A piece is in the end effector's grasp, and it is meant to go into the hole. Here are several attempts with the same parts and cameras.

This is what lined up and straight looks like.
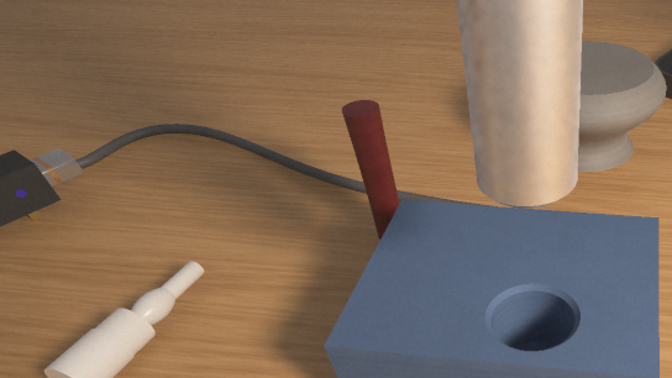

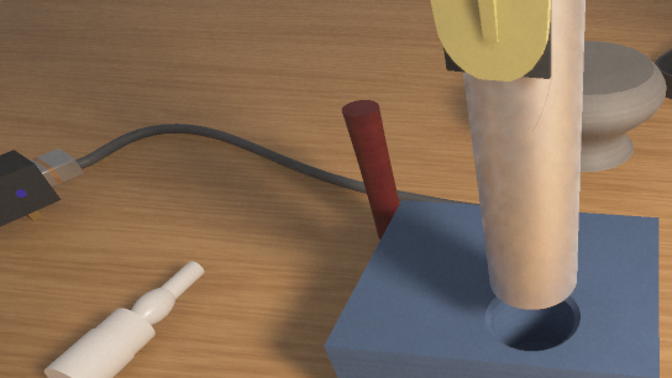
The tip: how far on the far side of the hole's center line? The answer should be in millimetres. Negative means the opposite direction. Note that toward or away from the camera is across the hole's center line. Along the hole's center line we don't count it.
-2.2

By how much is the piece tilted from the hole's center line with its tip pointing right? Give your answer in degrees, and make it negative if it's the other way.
0

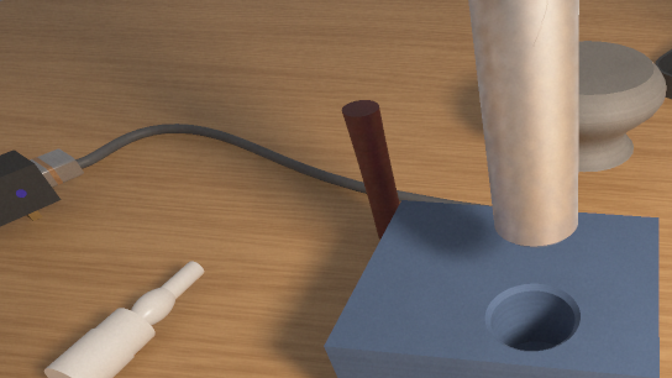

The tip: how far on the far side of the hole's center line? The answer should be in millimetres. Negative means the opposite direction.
17.5

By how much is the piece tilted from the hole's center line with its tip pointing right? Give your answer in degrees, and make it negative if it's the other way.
1

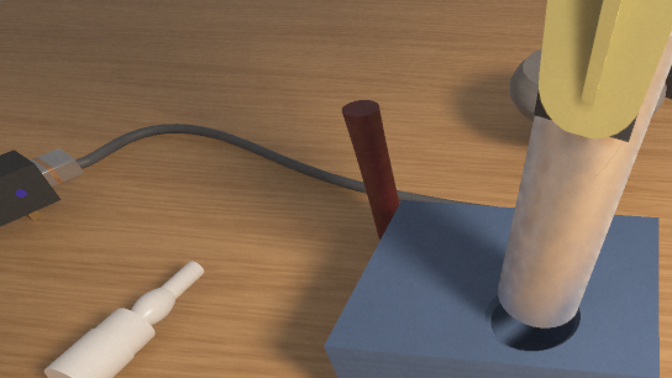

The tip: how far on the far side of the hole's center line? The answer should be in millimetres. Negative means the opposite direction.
1.5

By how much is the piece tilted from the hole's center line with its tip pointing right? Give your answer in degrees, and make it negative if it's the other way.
-13

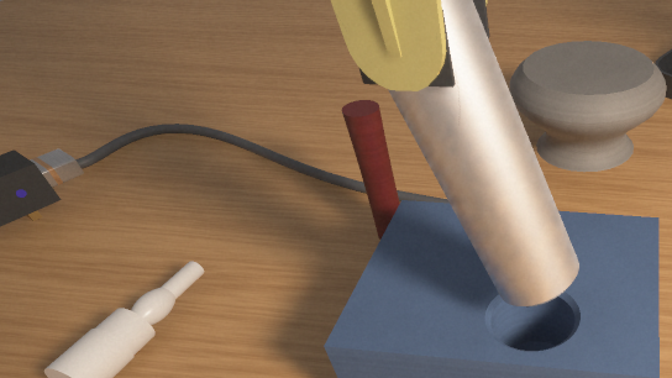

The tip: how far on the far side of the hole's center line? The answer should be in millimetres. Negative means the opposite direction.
0.6

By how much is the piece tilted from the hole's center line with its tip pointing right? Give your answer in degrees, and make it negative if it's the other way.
20

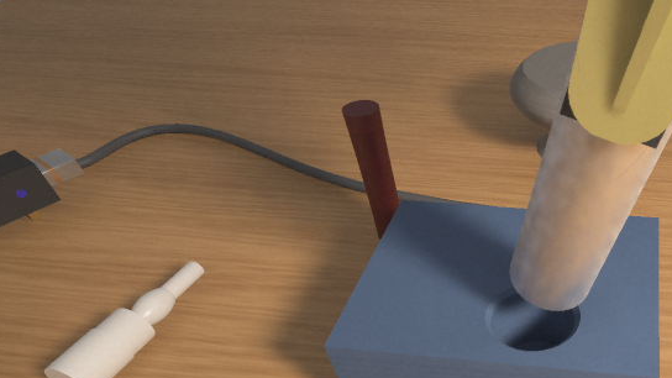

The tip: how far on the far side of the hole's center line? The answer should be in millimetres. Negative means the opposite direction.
5.8

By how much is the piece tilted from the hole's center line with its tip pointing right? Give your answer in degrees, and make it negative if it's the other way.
-14

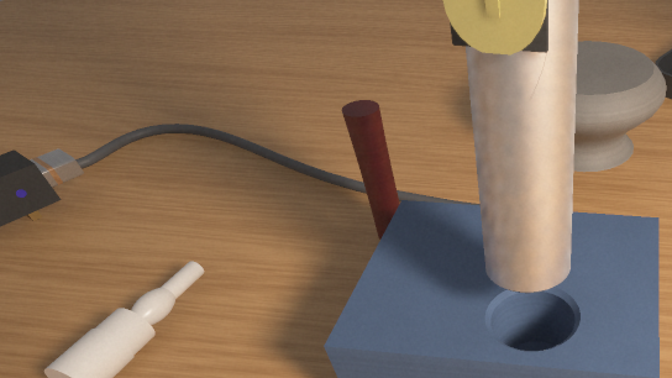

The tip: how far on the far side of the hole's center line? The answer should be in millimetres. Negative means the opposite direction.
4.7

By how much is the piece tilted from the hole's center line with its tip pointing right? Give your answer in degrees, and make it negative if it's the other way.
-1

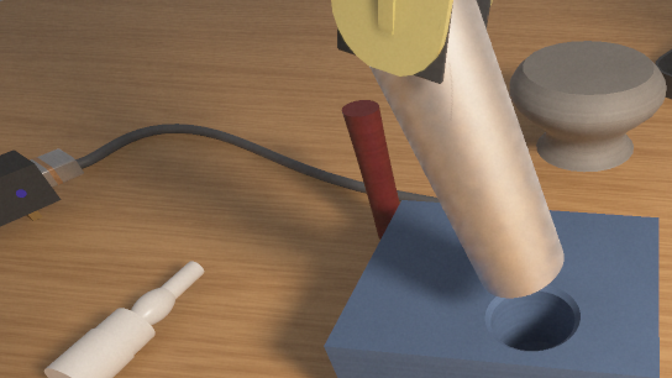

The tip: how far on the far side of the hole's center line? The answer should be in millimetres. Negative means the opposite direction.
0.6

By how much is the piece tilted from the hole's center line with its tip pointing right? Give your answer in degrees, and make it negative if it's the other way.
15
